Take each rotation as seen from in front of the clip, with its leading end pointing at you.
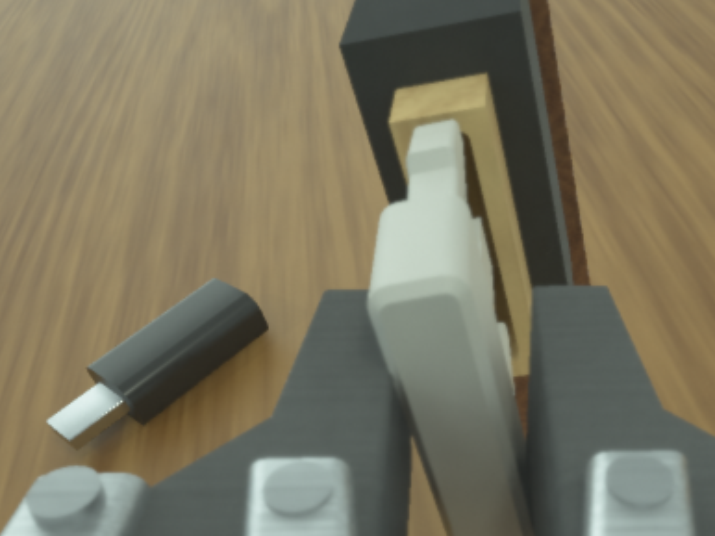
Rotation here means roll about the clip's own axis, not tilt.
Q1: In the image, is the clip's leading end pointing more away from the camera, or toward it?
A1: away
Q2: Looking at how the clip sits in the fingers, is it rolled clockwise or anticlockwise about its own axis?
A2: clockwise
